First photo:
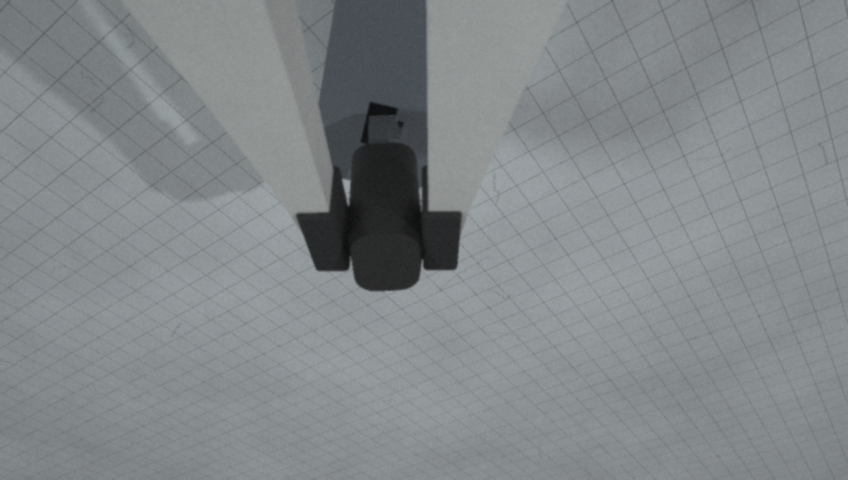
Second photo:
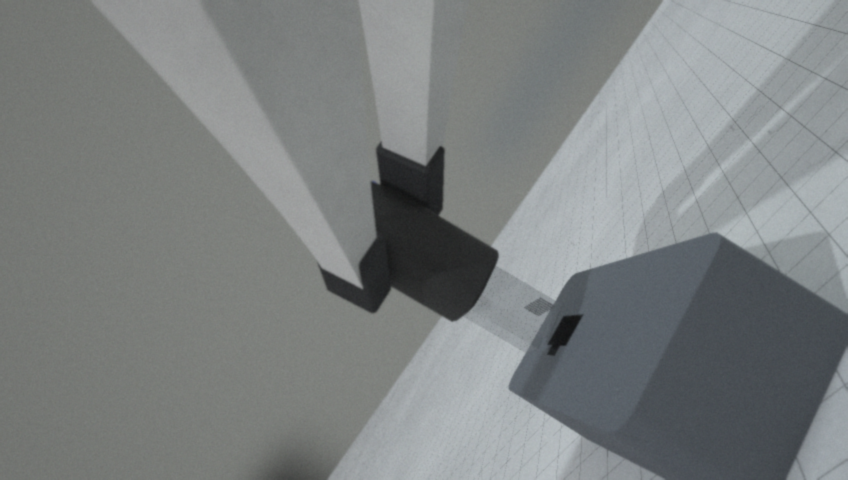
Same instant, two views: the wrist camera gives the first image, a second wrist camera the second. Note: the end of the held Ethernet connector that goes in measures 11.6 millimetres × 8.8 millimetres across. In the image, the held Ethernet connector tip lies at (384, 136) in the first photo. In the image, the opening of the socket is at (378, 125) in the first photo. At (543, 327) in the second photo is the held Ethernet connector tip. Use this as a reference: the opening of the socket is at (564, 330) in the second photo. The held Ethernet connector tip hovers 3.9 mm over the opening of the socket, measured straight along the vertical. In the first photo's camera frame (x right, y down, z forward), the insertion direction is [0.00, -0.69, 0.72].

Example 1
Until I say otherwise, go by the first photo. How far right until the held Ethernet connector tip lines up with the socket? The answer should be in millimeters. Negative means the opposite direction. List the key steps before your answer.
Tip at (384, 136), socket at (378, 125)
Gap along the axis ≈ 3.9 mm
Pushed straight in, it lands at (385, 127)
Its miss has a component of 7.0 px right
Scale that way ≈ 4.17 px/mm
Offset = 7.0 / 4.17 = 1.7 mm
Final answer: -1.7
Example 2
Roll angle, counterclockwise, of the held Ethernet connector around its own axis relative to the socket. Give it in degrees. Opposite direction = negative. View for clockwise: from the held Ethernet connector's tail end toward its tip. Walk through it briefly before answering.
Across its tip, its midline runs from (366, 137) to (403, 136)
Matched to the socket, that would run from (366, 133) to (402, 140)
So it's rolled about 16° counterclockwise
Final answer: 16
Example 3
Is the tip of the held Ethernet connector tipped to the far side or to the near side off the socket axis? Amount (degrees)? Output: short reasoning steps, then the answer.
Tip at (384, 136)
30 mm back along its center line: (385, 216)
If it were straight, that would be at (377, 221)
The difference has a component of 5.4 px to the near side
At about 3.75 px/mm, that's 5.4 / 3.75 = 1.4 mm
Its tail end leans asin(1.4 / 30) = 3° that way, so its tip points to the far side
Final answer: far side, 3 degrees
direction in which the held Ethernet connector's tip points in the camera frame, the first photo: [-0.06, -0.66, 0.75]
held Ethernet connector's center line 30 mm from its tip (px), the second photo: (409, 248)
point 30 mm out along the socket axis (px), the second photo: (433, 247)
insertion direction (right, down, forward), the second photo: [0.85, 0.53, -0.02]
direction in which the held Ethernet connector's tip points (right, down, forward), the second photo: [0.86, 0.51, 0.04]
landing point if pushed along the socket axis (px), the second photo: (560, 337)
